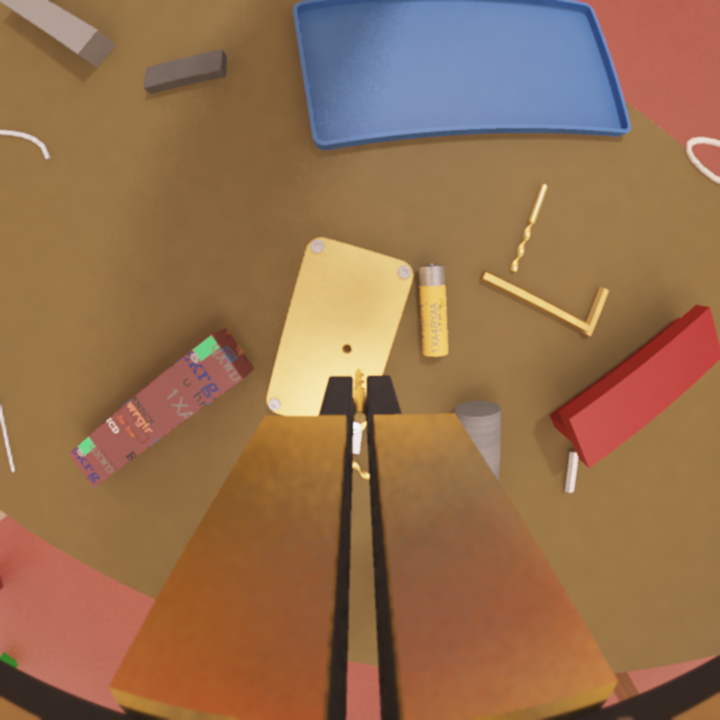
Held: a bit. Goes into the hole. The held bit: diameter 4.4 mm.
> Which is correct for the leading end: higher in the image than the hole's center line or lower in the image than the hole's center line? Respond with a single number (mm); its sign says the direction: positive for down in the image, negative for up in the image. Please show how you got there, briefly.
Leading end at [359, 372], hole at [347, 349]
Gap along the axis ≈ 30.7 mm
Pushed straight in, it lands at [359, 358]
Its miss has a component of 9.3 px down in the image
Scale that way ≈ 1.85 px/mm
Offset = 9.3 / 1.85 = 5.0 mm
Answer: 5.0

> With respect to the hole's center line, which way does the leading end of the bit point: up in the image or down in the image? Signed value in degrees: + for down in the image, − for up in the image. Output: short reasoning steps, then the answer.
Leading end at [359, 372]
50 mm back along its center line: [360, 409]
If it were straight, that would be at [360, 409]
The difference has a component of 0.3 px up in the image
At about 2.78 px/mm, that's 0.3 / 2.78 = 0.1 mm
Its back end leans asin(0.1 / 50) = 0° that way
Answer: 0

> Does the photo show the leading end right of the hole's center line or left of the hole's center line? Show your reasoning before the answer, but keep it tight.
Leading end at [359, 372], hole at [347, 349]
Gap along the axis ≈ 30.7 mm
Pushed straight in, it lands at [359, 358]
Its miss has a component of 12.2 px right
Scale that way ≈ 1.89 px/mm
Offset = 12.2 / 1.89 = 6.5 mm
Answer: right
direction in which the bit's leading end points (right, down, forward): [0.00, -0.22, 0.98]
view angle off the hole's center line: 11 deg
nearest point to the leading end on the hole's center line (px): [345, 362]
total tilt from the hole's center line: 0 deg
